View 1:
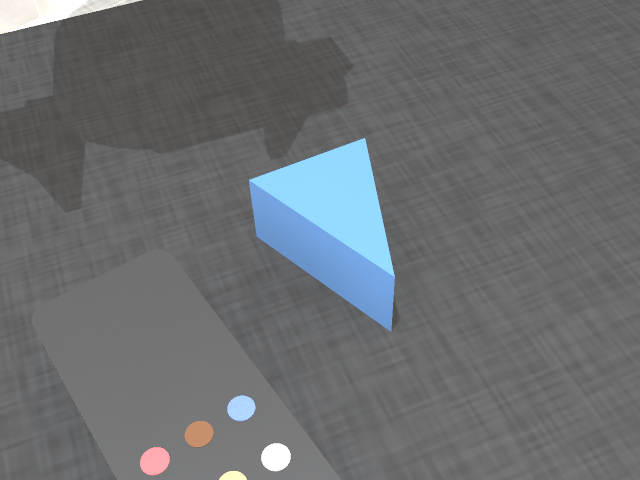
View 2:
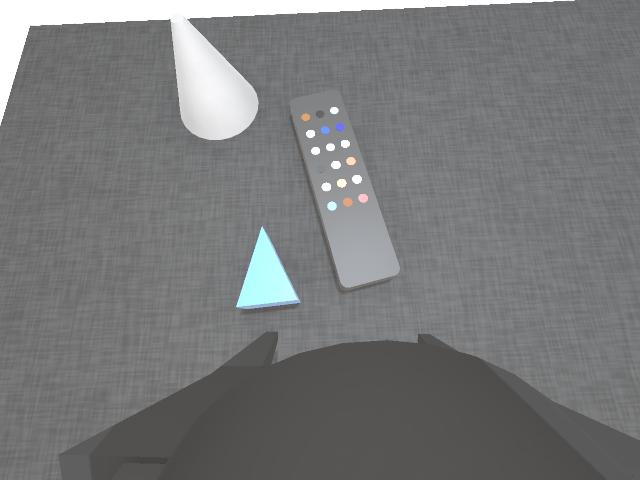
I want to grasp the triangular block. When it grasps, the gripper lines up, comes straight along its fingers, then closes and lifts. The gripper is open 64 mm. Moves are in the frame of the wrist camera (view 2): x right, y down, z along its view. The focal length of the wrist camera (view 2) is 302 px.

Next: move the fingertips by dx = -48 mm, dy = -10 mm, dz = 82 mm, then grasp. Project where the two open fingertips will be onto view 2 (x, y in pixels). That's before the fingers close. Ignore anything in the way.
(228, 286) and (315, 287)

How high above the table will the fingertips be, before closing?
4 mm

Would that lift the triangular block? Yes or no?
Yes
